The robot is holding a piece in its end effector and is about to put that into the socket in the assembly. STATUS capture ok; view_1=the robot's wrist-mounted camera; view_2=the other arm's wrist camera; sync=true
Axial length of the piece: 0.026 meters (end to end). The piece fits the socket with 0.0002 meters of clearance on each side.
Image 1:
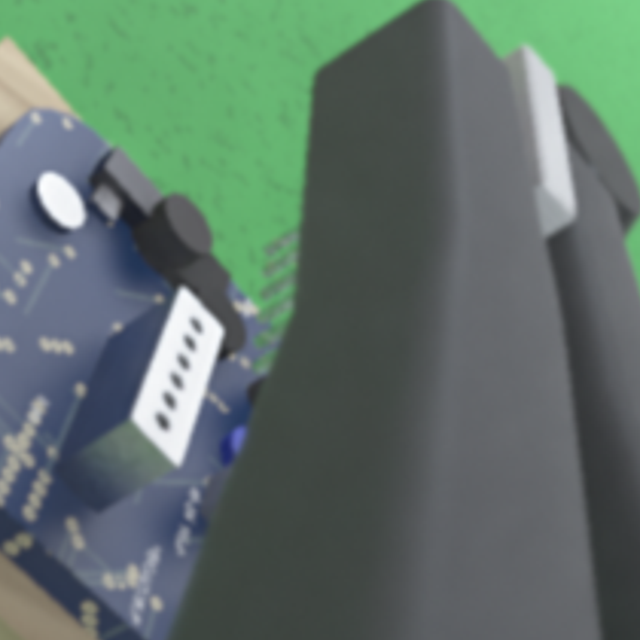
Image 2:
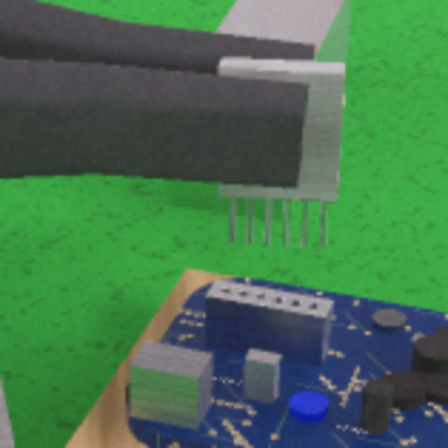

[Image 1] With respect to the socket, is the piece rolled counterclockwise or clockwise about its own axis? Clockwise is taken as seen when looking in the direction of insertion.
counterclockwise
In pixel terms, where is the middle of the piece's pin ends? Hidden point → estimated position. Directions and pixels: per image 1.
(261, 307)
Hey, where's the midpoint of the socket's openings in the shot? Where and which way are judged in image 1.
(180, 371)
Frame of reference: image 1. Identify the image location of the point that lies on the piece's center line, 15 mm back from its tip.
(424, 203)
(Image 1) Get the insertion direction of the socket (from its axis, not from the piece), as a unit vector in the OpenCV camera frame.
[-0.81, 0.48, 0.34]
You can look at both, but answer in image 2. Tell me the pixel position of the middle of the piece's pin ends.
(277, 243)
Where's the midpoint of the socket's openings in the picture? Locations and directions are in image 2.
(269, 298)
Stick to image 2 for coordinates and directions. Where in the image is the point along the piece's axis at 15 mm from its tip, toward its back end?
(279, 141)
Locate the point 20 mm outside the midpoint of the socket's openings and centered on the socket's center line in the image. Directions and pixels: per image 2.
(277, 169)
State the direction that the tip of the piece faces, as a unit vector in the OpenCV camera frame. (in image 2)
[-0.01, 0.79, 0.61]
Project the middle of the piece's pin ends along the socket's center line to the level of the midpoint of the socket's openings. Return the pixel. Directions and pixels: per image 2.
(273, 296)
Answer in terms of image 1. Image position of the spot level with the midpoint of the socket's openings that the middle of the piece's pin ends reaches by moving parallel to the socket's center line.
(176, 361)
